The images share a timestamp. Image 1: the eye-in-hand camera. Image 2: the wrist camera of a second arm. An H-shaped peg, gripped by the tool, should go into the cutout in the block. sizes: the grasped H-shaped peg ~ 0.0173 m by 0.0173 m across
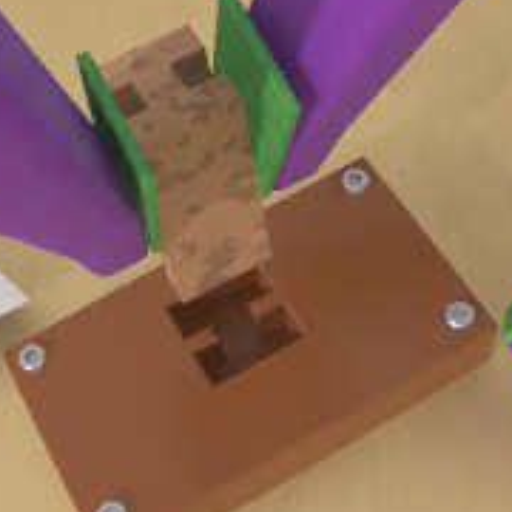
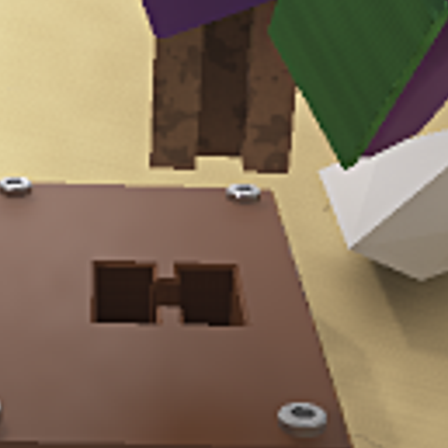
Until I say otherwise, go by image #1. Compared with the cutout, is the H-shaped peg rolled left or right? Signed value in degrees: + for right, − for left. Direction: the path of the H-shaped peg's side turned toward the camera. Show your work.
Across its bottom, its midline runs from (162, 266) to (249, 222)
Matched to the cutout, that would run from (163, 267) to (248, 221)
So it's rolled about 2° left
So: -2
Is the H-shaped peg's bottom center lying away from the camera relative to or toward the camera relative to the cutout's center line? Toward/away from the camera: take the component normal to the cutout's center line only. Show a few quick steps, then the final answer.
Image #1: bottom at (206, 244), cutout at (234, 319)
Image #2: bottom at (216, 149), cutout at (168, 291)
Let g be the gap along the axis, d the offset away from image #1's camera, and s the offset to the right in image #1
s ≈ -1.1 mm
In image #1 it looks 14.2 mm out along the axis: 0.47 g + 0.88 d + 0.01 s = 14.2
In image #2 it looks 18.7 mm out along the axis: 0.92 g - 0.08 d - 0.4 s = 18.7
Solving: g = 20.3 mm, d = 5.3 mm
So: away
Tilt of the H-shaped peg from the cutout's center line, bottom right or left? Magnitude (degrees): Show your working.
Bottom at (206, 244)
30 mm back along its center line: (175, 141)
If it were straight, that would be at (175, 141)
The difference has a component of 0.0 px left
At about 6.63 px/mm, that's 0.0 / 6.63 = 0.0 mm
Its back end leans asin(0.0 / 30) = 0° that way
So: 0 degrees
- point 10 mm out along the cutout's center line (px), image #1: (227, 295)
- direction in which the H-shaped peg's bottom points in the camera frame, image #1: [0.13, 0.45, 0.88]
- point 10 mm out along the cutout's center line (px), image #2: (171, 223)
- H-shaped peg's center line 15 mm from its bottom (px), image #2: (224, 33)
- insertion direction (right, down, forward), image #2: [-0.04, 0.88, 0.48]
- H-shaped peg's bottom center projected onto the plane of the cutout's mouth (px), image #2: (207, 293)
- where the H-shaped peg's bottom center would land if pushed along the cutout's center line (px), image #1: (221, 298)
